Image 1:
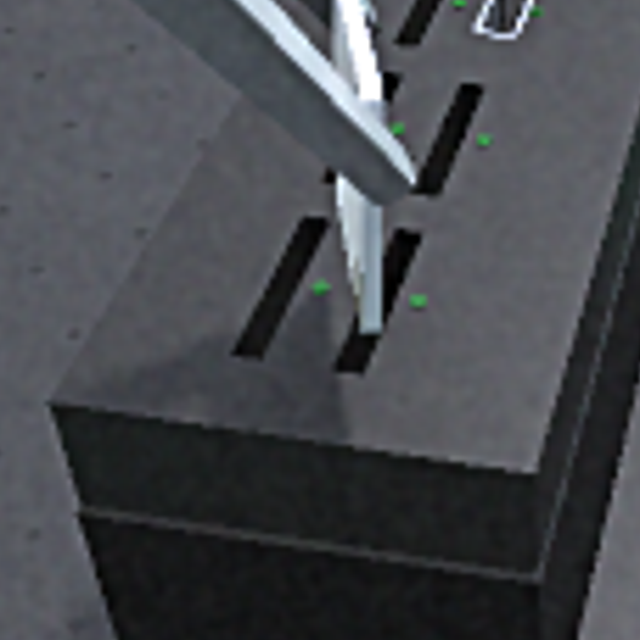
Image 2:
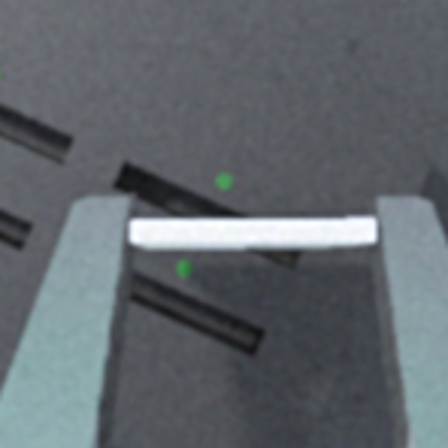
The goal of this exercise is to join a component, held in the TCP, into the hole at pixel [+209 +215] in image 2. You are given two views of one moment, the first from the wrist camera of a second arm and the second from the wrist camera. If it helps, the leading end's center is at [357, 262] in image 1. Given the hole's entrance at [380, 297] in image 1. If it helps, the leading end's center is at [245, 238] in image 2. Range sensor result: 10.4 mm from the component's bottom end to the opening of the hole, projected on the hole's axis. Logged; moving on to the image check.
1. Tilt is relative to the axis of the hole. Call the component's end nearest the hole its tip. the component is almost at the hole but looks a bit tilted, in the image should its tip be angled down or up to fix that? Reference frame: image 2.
its tip should be angled up.
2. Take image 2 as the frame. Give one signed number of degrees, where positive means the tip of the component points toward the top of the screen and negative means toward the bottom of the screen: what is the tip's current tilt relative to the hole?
-5
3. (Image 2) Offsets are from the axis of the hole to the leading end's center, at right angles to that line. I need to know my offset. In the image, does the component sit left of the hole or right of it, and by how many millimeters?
Right of it, 4.4 mm
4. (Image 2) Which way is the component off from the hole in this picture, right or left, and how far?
Right, 4.4 mm
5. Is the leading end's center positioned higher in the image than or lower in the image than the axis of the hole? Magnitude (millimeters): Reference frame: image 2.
2.4 mm lower
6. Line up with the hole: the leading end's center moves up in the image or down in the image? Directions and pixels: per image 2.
up
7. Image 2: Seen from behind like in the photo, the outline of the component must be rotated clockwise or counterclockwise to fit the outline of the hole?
clockwise
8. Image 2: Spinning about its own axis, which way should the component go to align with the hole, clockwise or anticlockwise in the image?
It should go clockwise.
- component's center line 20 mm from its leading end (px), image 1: [357, 125]
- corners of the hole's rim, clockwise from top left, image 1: [395, 227], [424, 231], [364, 375], [331, 370]
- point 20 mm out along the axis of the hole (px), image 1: [367, 173]
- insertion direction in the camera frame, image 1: [-0.05, 0.76, 0.64]
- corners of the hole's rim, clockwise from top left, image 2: [124, 159], [306, 243], [293, 270], [111, 187]
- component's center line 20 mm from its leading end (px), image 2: [250, 234]
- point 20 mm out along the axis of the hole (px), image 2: [210, 222]
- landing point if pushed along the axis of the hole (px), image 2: [243, 233]
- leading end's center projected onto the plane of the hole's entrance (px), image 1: [365, 325]
